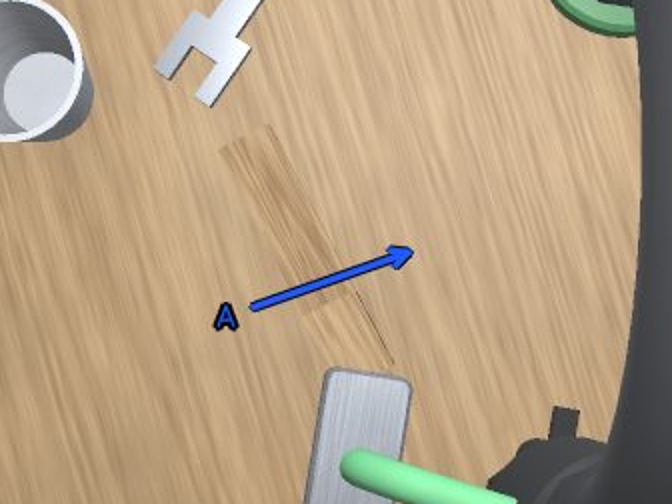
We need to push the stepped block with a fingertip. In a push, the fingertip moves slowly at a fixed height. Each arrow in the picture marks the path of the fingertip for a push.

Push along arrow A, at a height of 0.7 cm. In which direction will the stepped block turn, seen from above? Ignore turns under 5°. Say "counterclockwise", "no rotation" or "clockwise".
clockwise
